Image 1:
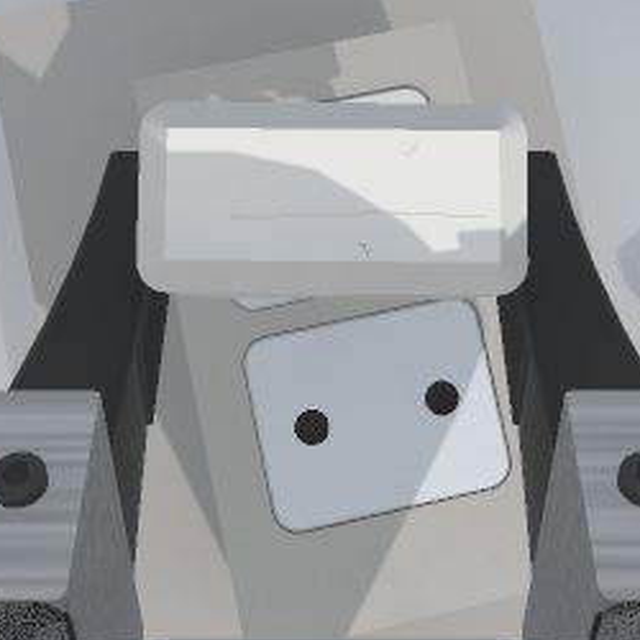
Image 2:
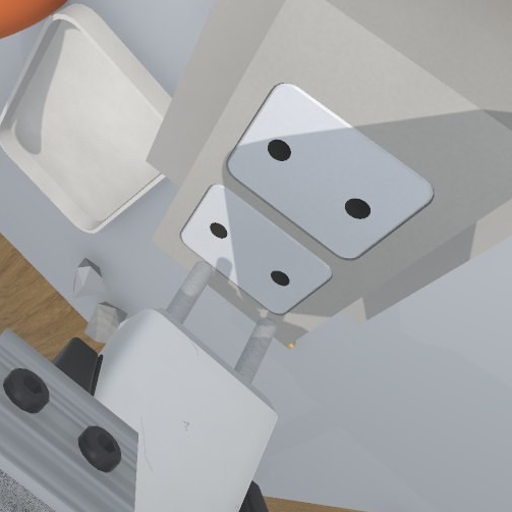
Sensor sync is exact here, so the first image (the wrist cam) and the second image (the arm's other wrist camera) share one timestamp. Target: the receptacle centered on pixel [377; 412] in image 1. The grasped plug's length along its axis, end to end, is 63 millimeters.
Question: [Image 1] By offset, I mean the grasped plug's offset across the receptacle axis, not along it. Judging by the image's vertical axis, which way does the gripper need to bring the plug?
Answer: Down

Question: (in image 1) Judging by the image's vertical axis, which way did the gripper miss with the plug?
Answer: Up

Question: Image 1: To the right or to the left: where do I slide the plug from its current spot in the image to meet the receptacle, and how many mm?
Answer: To the right, 7.7 mm

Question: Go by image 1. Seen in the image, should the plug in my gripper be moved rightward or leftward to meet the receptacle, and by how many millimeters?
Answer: Rightward, 7.7 mm

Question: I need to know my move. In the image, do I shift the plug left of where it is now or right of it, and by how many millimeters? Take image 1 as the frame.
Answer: Right of it, 7.7 mm

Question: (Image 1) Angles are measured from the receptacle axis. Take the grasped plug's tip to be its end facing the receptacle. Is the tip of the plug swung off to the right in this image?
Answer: Yes.

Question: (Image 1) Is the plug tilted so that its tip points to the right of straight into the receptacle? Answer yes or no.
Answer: yes

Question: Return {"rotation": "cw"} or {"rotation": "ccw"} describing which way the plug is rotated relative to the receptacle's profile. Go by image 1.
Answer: {"rotation": "cw"}

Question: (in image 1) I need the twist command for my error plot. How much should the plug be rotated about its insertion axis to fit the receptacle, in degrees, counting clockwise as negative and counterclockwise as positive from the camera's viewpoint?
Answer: 13°

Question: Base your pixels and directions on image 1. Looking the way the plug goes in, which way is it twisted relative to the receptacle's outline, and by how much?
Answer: Clockwise, 13°
